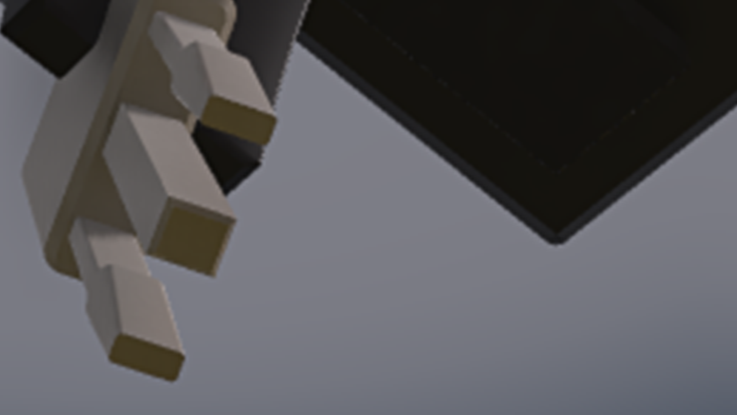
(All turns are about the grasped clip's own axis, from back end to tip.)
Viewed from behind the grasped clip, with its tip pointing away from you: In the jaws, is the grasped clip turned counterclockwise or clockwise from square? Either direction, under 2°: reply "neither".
clockwise
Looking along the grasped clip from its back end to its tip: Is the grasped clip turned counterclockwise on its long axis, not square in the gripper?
no
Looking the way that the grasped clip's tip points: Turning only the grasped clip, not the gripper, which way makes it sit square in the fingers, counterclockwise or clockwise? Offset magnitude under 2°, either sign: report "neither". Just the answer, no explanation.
counterclockwise
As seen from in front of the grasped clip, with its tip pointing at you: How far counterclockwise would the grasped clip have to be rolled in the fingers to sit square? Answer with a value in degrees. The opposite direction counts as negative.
-19
